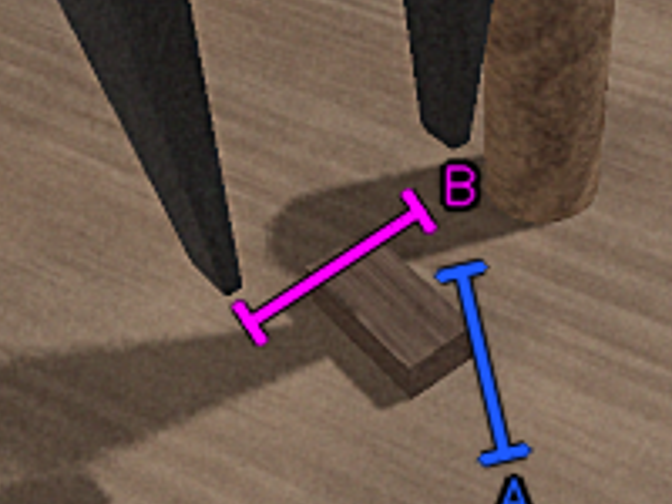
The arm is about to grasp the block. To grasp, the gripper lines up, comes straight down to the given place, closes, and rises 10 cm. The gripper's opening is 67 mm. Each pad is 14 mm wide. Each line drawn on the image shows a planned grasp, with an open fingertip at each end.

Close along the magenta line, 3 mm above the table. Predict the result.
It's held firmly, and lifts cleanly.
